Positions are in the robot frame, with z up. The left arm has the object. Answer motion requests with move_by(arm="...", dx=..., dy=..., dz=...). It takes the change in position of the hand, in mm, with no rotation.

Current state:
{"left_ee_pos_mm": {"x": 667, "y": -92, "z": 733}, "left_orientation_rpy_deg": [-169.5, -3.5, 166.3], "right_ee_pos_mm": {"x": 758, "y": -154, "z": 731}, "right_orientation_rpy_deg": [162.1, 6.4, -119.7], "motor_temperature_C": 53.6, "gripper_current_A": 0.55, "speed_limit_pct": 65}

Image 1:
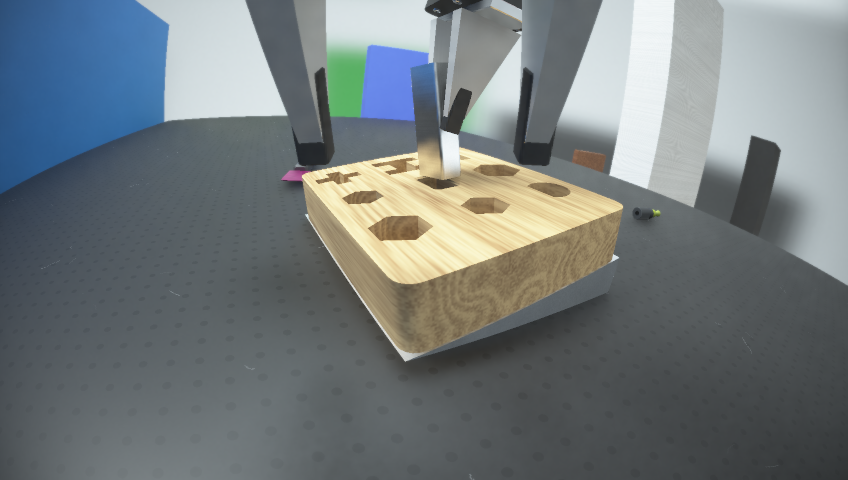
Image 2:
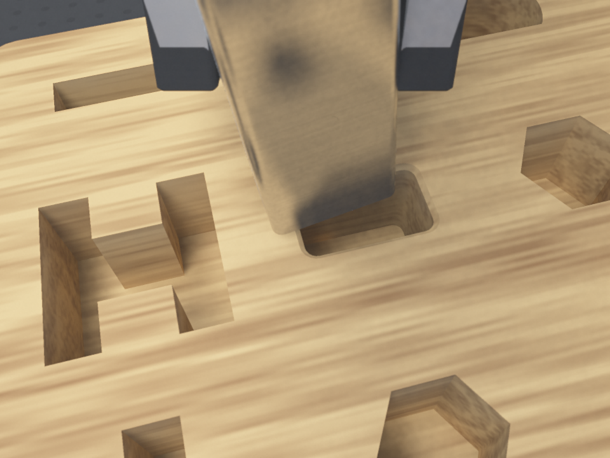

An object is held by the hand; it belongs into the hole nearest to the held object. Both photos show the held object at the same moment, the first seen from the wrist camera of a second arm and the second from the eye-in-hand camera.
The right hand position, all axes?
{"x": 758, "y": -154, "z": 731}

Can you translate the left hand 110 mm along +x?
move_by(arm="left", dx=110, dy=0, dz=0)
